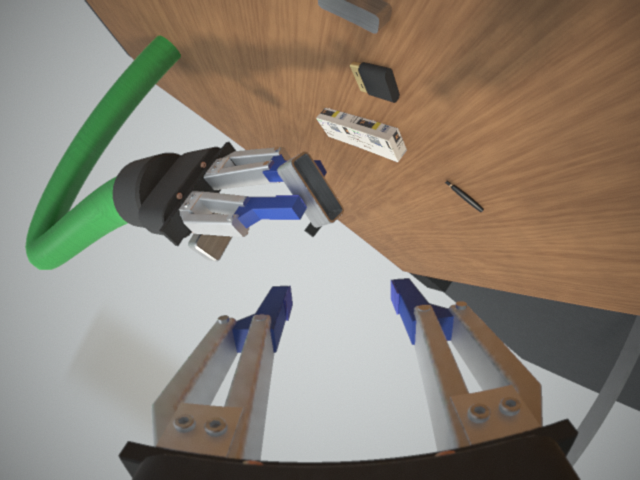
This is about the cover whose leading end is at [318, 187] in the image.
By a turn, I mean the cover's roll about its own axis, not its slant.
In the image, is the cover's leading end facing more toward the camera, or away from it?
Toward
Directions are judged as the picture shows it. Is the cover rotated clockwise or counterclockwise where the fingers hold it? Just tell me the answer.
Clockwise
